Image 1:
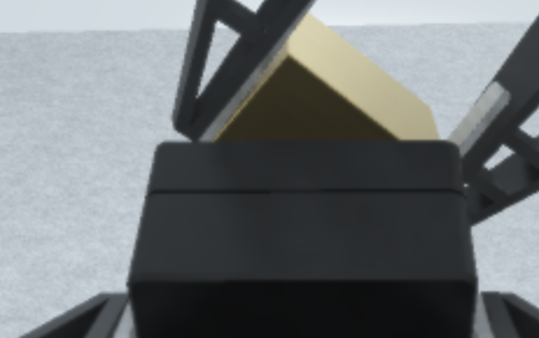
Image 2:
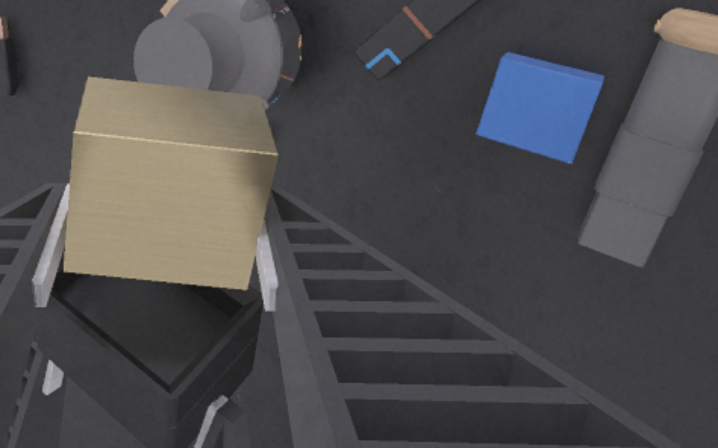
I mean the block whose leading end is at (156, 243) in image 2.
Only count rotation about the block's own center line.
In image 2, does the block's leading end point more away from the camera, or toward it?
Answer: Away

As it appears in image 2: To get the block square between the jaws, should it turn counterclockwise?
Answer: No

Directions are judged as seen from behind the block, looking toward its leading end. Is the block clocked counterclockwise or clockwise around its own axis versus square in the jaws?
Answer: Counterclockwise

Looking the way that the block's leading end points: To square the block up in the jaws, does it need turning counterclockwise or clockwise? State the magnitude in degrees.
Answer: 1.7° clockwise

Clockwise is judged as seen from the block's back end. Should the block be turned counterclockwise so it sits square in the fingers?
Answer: No
